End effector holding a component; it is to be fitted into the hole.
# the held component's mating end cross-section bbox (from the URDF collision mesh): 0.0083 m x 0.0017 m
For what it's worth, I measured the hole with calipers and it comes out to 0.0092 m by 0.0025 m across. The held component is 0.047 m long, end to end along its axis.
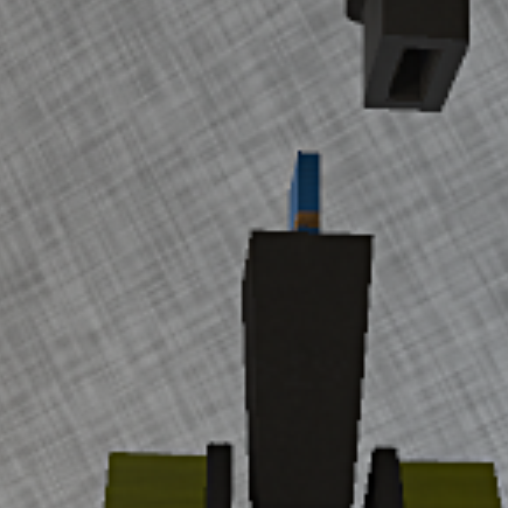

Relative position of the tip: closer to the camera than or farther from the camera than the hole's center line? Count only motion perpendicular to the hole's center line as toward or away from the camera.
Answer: farther
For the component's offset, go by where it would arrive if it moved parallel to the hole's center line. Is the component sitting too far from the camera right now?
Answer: Yes
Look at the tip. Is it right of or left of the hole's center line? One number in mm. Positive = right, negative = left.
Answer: -9
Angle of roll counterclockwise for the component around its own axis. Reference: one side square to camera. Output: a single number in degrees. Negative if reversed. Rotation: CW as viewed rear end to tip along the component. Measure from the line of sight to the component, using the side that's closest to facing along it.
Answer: -5
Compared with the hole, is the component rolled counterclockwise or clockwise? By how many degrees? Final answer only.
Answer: clockwise, 1°
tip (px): (304, 170)
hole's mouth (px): (413, 76)
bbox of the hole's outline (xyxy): [389, 49, 438, 100]
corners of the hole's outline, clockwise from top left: (405, 49), (438, 51), (420, 100), (389, 98)
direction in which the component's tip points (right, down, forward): [0.03, -0.94, 0.33]
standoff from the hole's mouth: 7 mm
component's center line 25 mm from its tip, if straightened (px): (292, 485)
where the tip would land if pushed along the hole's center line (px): (306, 90)
